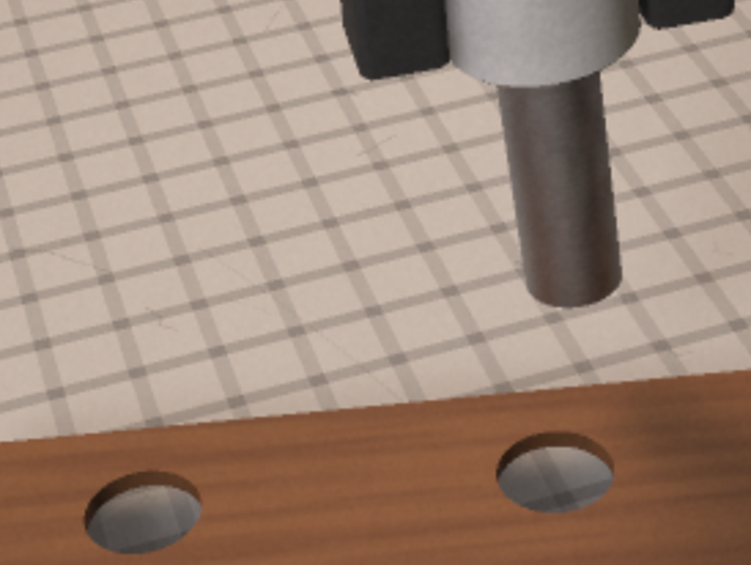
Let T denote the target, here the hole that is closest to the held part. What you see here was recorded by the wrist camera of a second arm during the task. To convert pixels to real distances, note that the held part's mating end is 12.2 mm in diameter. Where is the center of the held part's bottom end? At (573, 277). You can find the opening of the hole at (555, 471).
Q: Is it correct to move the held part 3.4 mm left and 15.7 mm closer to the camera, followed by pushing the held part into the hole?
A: No. Swing the held part's top 4 degrees right, pivoting on its lower end. Then make that move, and slide it straight in.
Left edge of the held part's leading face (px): (525, 282)
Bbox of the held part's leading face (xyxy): [525, 248, 622, 307]
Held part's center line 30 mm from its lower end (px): (547, 74)
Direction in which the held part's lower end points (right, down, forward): [0.14, 0.79, 0.59]
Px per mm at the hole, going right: 8.0
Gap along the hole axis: 18.3 mm
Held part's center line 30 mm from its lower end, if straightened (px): (565, 75)
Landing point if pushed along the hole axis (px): (578, 387)
